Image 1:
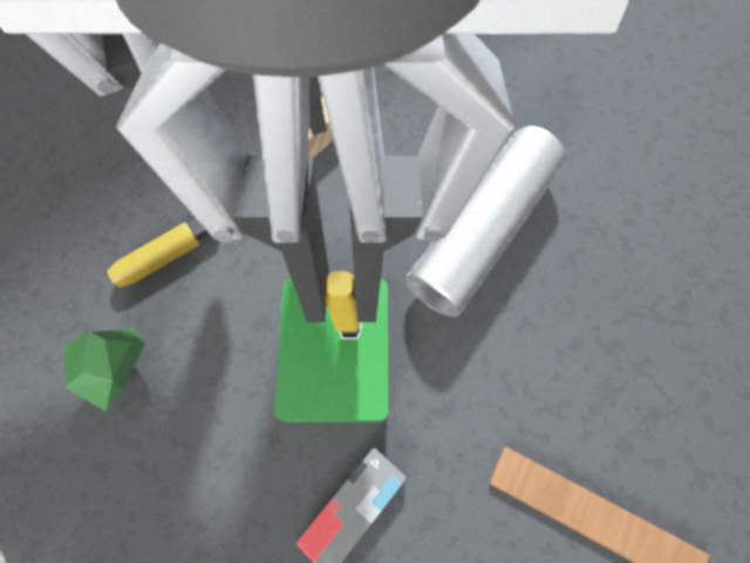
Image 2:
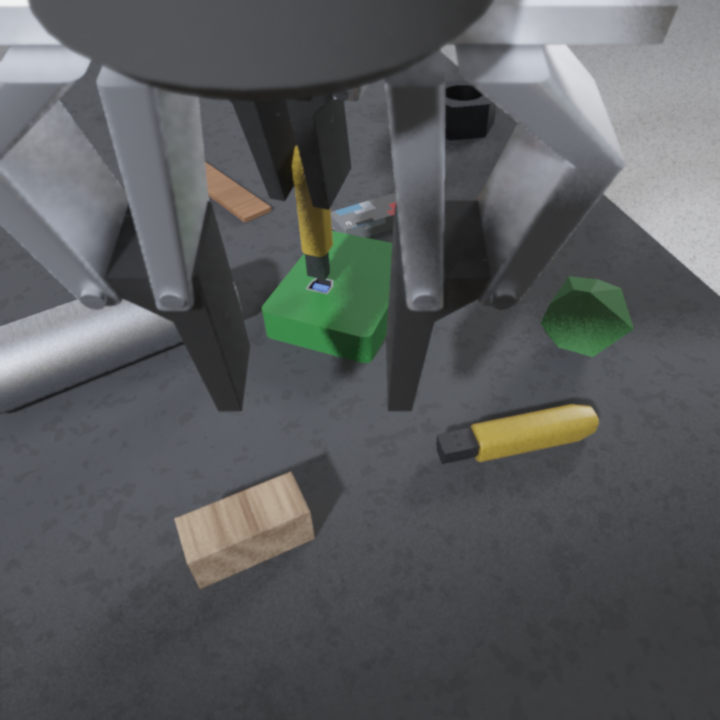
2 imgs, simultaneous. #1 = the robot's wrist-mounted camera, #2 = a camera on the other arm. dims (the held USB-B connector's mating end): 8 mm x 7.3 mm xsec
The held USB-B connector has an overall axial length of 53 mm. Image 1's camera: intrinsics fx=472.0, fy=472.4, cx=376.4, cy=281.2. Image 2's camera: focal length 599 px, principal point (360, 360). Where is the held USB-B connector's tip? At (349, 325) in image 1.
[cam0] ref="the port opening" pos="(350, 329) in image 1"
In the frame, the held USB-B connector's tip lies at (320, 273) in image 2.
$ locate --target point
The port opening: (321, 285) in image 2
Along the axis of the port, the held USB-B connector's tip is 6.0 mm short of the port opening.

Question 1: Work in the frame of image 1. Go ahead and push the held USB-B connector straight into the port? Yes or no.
Yes. It's lined up and straight, so push it straight in.
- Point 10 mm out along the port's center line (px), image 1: (348, 323)
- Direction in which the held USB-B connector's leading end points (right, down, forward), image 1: [0.00, 0.34, 0.94]
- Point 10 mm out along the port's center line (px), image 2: (319, 265)
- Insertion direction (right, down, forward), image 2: [0.03, 0.70, 0.71]
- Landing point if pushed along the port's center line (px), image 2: (321, 285)
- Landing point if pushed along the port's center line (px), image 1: (349, 329)
